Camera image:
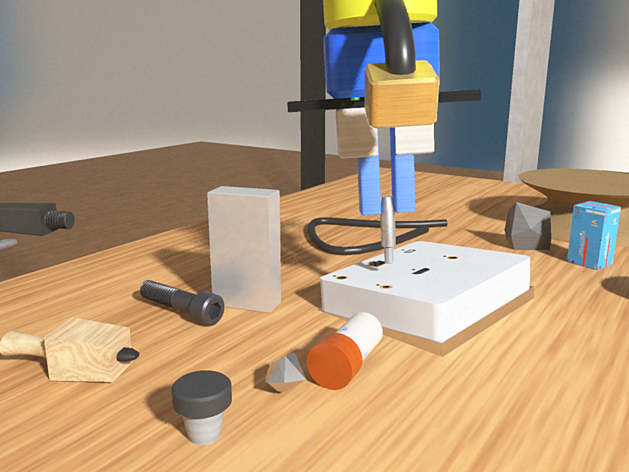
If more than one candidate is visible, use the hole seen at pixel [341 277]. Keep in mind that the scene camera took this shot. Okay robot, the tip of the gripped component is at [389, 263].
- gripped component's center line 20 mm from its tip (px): [388, 230]
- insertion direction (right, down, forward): [0.06, 0.97, 0.22]
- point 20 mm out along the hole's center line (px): [340, 245]
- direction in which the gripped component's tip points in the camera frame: [0.06, 0.97, 0.22]
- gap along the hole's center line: 7.4 mm
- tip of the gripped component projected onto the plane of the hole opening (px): [389, 274]
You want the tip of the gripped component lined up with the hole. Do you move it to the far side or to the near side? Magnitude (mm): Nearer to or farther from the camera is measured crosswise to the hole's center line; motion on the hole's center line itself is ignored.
2.3 mm to the near side
